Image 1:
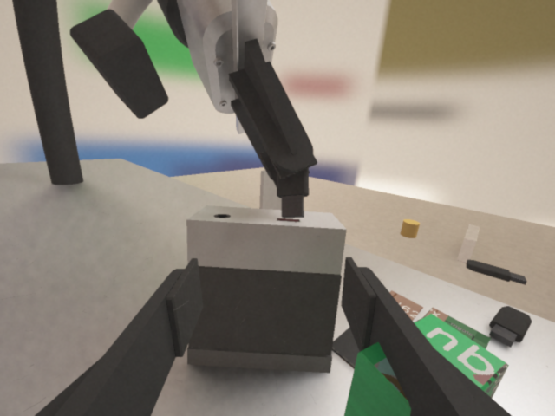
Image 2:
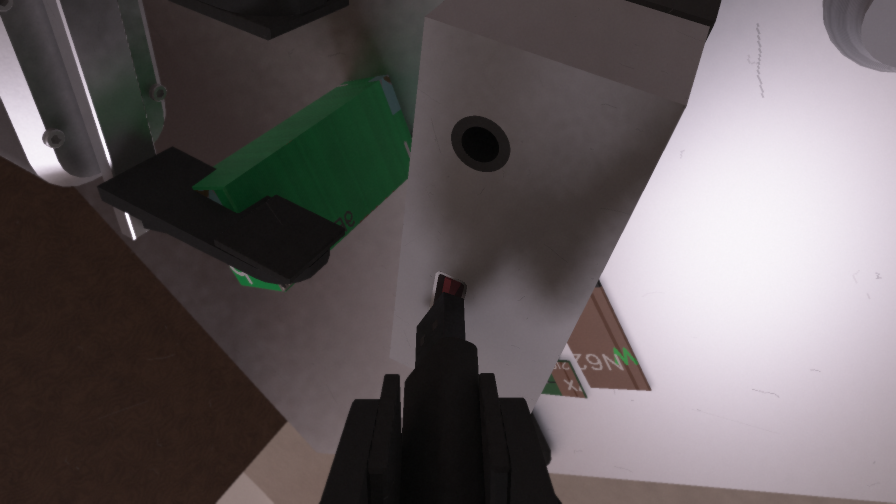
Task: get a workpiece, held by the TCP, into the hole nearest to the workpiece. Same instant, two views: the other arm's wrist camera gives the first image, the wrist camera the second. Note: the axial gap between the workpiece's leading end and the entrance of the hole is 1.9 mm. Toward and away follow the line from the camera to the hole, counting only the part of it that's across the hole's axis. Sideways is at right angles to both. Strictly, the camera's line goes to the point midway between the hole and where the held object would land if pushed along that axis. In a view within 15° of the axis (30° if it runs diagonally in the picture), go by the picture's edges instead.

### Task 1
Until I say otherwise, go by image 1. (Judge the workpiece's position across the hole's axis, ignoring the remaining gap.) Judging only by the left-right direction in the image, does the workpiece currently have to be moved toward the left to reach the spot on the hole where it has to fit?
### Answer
Yes
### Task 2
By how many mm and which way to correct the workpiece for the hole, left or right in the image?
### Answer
2.2 mm left
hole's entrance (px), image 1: (288,220)
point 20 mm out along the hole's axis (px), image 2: (398,380)
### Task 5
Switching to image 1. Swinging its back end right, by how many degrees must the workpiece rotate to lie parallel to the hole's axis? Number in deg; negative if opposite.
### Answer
+4
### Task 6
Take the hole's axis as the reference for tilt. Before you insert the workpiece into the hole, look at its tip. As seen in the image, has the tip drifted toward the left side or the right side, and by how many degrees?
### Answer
The right side, 4 degrees
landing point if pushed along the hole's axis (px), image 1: (292,220)
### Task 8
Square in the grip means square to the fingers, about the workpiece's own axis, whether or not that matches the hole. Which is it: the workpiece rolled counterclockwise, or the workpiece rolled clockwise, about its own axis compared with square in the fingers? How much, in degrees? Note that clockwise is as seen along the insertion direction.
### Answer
clockwise, 27°
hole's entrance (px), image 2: (447,299)
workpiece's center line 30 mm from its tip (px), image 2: (439,461)
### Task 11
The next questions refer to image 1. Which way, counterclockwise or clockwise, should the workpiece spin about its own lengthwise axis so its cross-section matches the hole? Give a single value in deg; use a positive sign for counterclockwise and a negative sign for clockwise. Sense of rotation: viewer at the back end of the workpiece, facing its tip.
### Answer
+19
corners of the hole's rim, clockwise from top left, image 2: (439,272), (464,284), (455,324), (431,313)
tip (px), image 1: (292,217)
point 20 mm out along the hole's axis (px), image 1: (291,184)
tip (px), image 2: (439,312)
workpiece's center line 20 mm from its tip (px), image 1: (292,182)
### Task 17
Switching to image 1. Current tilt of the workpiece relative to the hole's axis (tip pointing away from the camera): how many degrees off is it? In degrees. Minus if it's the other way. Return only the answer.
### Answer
-25
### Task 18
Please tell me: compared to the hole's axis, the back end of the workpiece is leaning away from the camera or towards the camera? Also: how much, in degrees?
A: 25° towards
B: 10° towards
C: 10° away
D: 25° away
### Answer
D
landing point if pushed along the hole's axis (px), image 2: (443,305)
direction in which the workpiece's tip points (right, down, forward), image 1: [-0.01, 0.98, -0.21]
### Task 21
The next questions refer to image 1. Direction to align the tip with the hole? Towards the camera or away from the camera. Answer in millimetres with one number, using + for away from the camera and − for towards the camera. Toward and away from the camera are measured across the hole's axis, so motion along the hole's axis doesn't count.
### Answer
+0.3
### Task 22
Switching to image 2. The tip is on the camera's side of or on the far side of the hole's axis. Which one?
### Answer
far side
